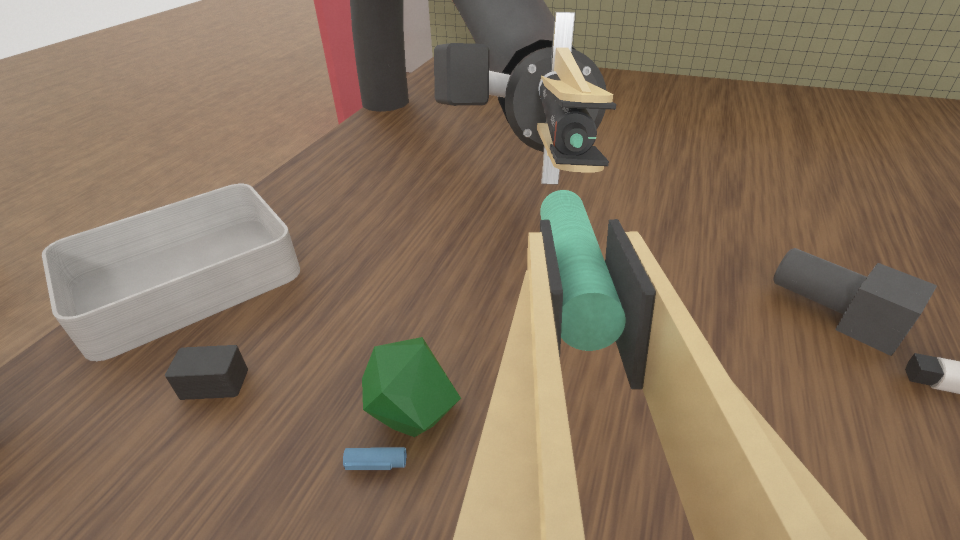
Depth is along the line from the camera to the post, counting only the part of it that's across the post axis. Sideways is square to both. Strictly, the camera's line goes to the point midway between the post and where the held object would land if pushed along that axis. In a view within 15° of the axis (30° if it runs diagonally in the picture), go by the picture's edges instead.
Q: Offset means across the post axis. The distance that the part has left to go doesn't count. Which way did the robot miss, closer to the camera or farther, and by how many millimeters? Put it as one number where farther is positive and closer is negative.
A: +3.3 mm

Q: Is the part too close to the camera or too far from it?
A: Too far

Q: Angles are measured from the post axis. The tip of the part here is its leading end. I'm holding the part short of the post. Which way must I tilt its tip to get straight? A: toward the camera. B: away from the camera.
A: A

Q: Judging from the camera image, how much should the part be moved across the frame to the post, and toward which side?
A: 10.4 mm toward the right

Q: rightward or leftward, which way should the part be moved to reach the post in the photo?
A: rightward
